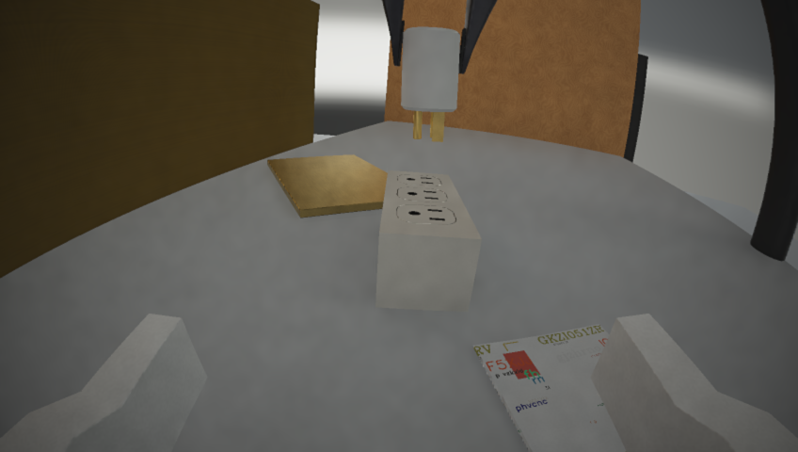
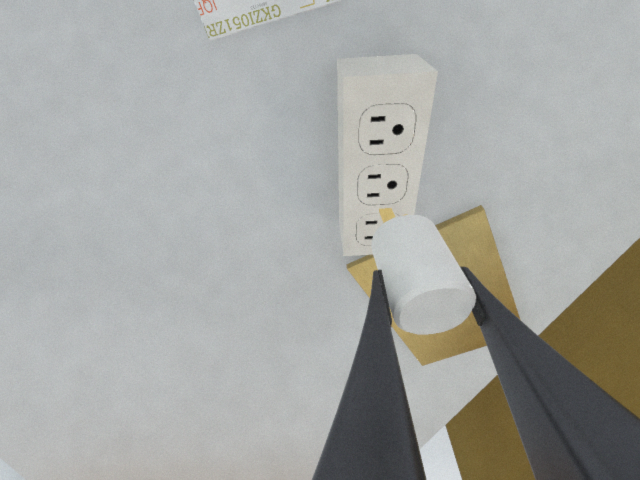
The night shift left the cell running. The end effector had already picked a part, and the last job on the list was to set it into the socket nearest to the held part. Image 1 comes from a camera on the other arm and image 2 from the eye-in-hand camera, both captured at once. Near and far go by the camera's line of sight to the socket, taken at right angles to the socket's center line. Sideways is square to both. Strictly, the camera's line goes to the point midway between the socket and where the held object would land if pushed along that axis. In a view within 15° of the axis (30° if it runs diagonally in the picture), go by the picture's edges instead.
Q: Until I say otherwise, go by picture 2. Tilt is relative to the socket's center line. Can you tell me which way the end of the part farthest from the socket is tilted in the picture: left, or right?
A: Right
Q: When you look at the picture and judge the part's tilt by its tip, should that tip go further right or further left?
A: The tip should go further right.
